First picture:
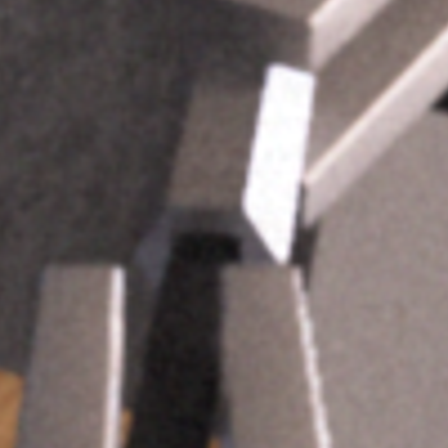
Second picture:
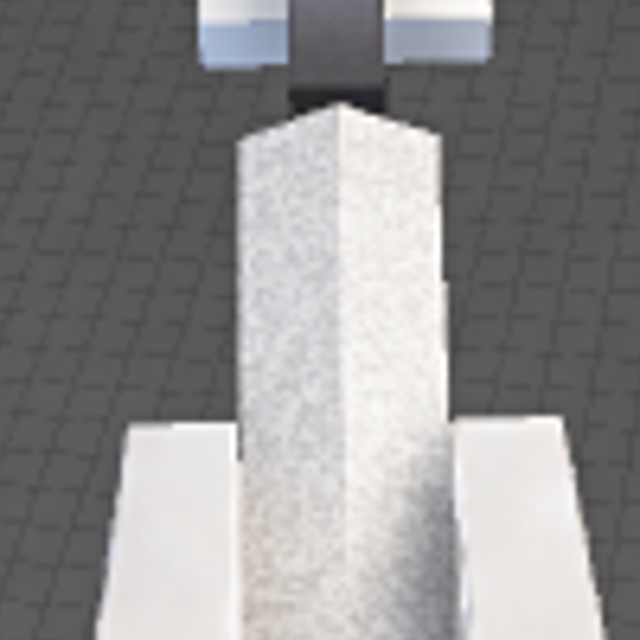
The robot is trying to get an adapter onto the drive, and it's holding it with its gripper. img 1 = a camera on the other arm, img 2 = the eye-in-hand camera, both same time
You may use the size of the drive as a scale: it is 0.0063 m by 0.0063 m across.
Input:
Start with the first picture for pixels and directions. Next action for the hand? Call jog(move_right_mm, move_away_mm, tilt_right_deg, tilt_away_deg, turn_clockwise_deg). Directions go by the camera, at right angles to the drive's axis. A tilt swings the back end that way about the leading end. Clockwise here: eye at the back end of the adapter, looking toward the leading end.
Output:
jog(0.0, 0.0, 0, 0, 0)
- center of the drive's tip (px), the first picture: (200, 288)
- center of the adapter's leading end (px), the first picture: (205, 261)
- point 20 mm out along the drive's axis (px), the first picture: (224, 167)
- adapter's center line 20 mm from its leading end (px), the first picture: (229, 144)
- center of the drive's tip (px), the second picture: (337, 114)
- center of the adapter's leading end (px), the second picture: (339, 166)
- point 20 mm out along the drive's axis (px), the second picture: (343, 373)
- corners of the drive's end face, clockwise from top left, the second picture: (288, 86), (385, 84), (385, 140), (291, 142)
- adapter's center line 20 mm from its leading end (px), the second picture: (344, 432)
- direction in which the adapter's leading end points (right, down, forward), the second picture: [0.00, -0.83, 0.56]
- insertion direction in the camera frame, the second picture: [0.00, -0.83, 0.56]
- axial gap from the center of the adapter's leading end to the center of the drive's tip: 4 mm
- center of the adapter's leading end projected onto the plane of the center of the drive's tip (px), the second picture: (337, 114)
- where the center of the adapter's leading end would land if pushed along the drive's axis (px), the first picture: (200, 288)
